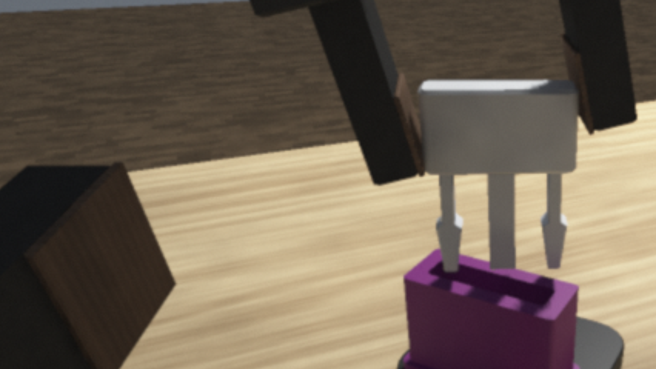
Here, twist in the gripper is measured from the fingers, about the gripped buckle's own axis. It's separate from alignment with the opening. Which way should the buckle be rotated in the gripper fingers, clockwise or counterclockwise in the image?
Counterclockwise
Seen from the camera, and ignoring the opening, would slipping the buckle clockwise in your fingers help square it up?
No
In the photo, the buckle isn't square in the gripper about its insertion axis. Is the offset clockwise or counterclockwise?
Clockwise
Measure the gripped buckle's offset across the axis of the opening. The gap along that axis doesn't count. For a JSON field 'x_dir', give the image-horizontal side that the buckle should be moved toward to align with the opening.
left
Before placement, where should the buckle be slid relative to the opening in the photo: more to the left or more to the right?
It should be slid more to the left.
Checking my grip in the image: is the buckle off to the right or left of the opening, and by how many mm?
Right, 3.5 mm
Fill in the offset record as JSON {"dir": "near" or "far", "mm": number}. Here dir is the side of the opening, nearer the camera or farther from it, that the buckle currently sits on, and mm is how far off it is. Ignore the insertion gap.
{"dir": "far", "mm": 3.0}
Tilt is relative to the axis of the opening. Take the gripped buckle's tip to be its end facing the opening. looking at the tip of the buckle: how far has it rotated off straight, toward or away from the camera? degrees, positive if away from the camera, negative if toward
-2°
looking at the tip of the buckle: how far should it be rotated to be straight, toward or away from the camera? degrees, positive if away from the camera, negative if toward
+2°
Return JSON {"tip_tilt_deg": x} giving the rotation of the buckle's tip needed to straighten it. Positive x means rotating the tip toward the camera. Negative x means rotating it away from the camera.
{"tip_tilt_deg": -2}
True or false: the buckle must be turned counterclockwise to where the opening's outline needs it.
False
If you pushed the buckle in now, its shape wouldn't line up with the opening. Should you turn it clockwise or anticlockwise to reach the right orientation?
Turn it clockwise.
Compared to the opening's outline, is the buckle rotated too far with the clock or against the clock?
against
